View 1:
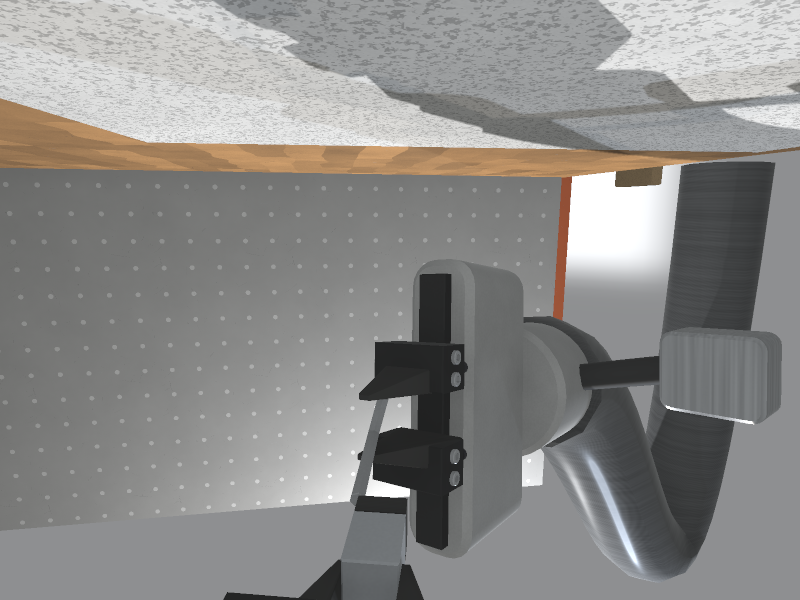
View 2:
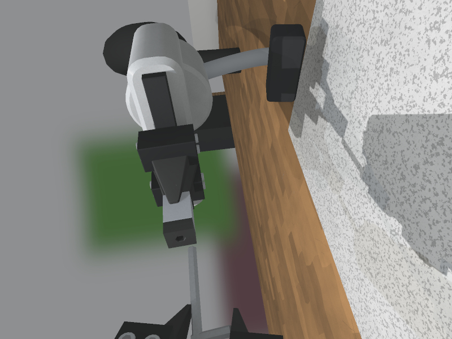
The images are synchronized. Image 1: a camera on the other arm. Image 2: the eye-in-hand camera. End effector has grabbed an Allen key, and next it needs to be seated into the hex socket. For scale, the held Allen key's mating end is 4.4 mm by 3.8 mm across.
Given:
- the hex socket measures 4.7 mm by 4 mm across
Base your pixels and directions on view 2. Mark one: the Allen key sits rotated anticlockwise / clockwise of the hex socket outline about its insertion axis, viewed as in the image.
anticlockwise

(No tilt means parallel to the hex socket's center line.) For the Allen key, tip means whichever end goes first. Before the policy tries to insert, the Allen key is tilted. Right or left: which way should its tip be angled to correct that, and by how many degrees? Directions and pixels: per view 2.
Left, 2 degrees

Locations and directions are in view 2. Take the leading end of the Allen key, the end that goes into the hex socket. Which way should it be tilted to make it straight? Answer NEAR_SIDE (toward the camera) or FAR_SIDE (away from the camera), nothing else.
FAR_SIDE

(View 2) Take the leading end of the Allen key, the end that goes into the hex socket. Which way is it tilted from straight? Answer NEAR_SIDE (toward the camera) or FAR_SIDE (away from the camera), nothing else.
NEAR_SIDE

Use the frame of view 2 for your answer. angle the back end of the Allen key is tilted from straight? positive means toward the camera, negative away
-2°

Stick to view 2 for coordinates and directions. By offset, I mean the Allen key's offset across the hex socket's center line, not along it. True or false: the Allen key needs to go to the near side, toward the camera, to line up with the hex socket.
True

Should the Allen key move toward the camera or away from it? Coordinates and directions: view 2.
toward

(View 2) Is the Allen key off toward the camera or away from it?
away

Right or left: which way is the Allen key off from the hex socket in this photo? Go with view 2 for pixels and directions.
It's off to the right.
